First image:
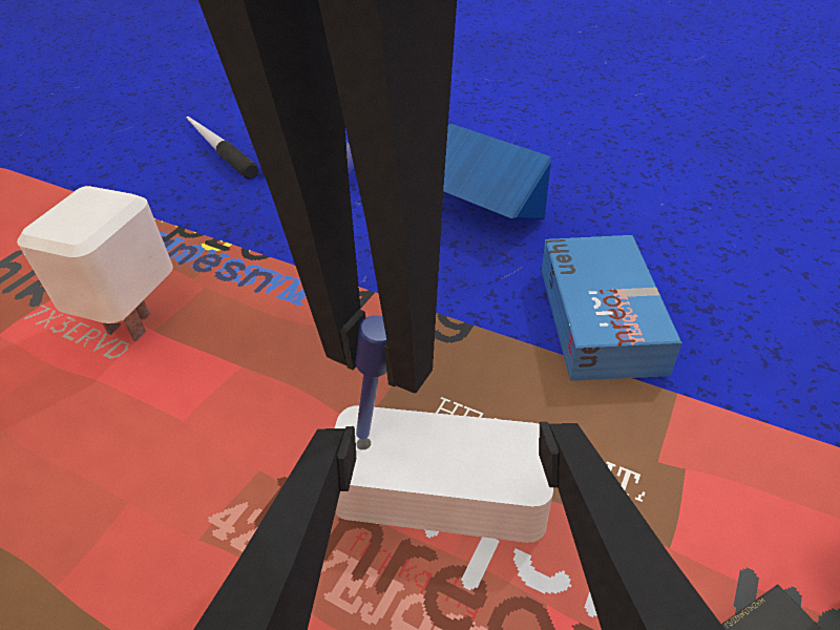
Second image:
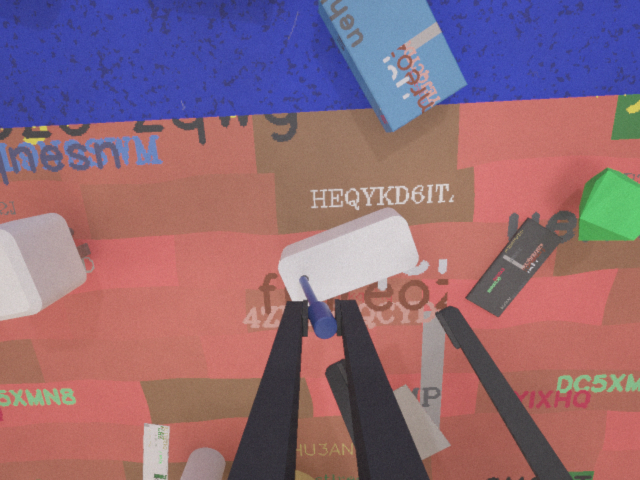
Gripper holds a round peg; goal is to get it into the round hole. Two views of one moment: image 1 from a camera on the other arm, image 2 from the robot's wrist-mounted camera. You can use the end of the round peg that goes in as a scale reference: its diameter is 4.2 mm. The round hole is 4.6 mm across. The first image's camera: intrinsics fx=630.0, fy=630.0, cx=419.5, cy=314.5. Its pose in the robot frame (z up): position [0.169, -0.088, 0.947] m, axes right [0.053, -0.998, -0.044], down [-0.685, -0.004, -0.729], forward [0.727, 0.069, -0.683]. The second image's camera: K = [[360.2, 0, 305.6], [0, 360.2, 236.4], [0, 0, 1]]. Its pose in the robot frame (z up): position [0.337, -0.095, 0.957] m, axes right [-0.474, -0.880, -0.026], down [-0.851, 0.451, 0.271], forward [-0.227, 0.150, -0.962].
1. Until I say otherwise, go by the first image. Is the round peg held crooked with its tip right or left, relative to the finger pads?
Left
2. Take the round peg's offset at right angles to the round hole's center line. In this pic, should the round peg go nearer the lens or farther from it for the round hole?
Nearer
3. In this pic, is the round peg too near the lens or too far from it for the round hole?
Too far
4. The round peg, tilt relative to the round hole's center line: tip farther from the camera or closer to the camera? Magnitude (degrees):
Farther, 7 deg
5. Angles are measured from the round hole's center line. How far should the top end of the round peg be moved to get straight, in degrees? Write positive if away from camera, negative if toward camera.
+7°
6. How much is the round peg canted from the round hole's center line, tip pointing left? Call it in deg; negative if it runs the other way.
10
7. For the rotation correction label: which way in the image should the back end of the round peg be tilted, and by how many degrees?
Left, 10°
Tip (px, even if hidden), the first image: (362,434)
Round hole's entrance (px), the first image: (363,443)
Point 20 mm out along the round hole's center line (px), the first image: (356,401)
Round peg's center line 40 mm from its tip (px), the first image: (374,350)
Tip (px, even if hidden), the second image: (302,279)
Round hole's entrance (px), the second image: (304,279)
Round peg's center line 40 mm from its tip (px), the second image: (320,317)
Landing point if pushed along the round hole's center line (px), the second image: (303,277)
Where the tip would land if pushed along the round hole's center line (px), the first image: (363,440)
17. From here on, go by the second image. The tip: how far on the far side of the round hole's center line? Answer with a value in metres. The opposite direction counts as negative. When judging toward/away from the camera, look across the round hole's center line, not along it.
-0.0009
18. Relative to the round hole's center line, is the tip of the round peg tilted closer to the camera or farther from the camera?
Farther
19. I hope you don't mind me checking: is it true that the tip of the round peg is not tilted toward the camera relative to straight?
Yes
